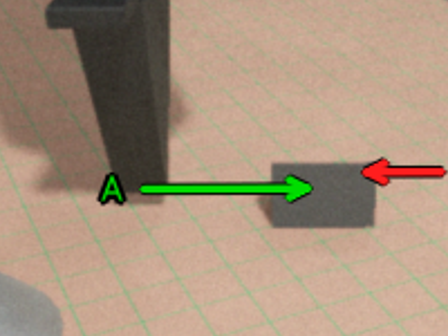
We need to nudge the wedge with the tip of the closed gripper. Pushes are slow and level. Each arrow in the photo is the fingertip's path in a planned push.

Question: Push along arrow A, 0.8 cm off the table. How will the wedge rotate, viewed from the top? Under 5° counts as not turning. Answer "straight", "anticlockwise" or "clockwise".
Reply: straight

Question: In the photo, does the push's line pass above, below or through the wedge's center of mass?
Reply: Through it

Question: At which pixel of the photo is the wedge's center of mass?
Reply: (323, 187)

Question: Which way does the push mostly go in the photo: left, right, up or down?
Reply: right
